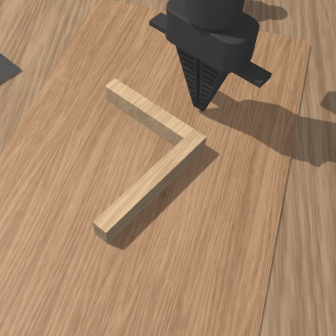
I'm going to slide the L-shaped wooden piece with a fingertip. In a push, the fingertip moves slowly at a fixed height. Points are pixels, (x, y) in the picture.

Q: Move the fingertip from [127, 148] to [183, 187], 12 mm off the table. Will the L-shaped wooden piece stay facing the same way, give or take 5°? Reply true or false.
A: false
